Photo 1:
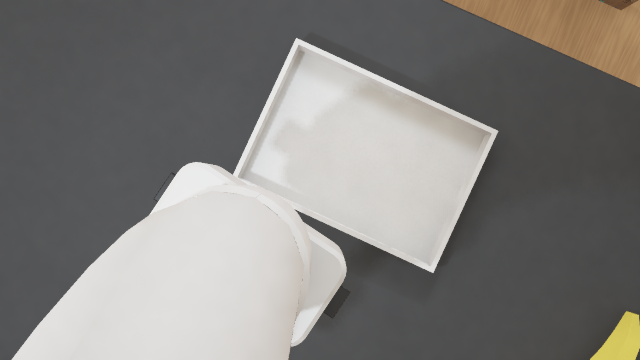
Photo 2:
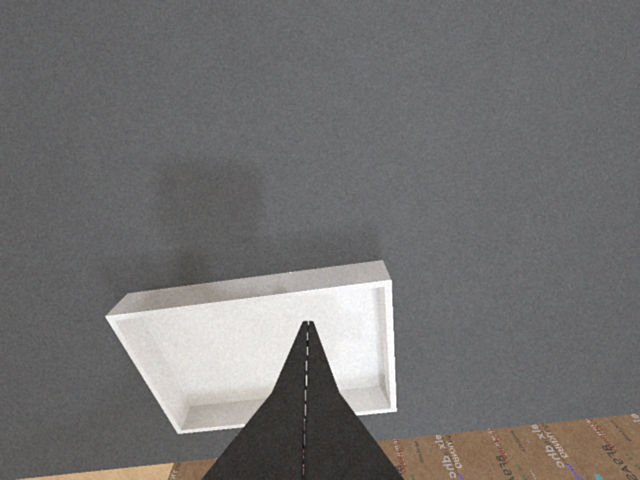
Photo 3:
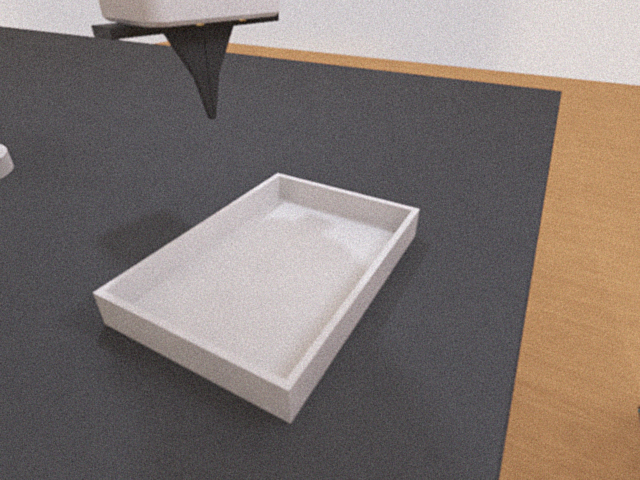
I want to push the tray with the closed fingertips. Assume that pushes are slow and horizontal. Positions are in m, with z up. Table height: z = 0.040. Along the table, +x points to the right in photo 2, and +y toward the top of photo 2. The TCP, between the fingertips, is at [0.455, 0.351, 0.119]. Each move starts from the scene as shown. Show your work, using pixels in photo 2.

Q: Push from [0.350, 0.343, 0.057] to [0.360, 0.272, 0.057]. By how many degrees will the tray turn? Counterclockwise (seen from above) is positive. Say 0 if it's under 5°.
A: Center of mass: [270, 350]
Path: [136, 262] to [179, 347]
Looking along the push, its line passes 0.060 m right of the center of mass.
Pushing on the right turns it counterclockwise.
Answer: 17

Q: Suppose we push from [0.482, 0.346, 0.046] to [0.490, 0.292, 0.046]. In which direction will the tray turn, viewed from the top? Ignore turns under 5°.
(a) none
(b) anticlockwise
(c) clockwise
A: Center of mass: [270, 350]
Path: [354, 247] to [361, 314]
Looking along the push, its line passes 0.072 m left of the center of mass.
Pushing on the left turns it clockwise.
Answer: c

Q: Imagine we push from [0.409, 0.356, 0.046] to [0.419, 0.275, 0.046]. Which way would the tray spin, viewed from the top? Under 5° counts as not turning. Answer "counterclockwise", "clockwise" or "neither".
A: Center of mass: [270, 350]
Path: [236, 234] to [264, 333]
Looking along the push, its line passes 0.001 m right of the center of mass.
That leaves almost no lever to turn it.
Answer: neither

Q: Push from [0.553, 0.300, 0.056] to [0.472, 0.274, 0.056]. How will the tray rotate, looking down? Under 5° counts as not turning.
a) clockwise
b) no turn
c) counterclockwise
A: Center of mass: [270, 350]
Path: [456, 312] to [336, 342]
The line of the push goes through the center of mass.
That leaves almost no lever to turn it.
Answer: b

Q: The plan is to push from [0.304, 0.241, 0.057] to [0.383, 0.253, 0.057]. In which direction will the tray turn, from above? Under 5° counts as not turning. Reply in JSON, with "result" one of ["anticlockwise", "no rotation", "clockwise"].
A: Center of mass: [270, 350]
Path: [113, 378] to [215, 366]
Looking along the push, its line passes 0.001 m left of the center of mass.
That leaves almost no lever to turn it.
Answer: {"result": "no rotation"}

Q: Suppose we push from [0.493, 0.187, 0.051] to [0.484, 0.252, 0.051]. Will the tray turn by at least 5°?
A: Center of mass: [270, 350]
Path: [357, 412] to [350, 358]
Looking along the push, its line passes 0.060 m right of the center of mass.
Pushing on the right turns it counterclockwise.
Answer: Yes
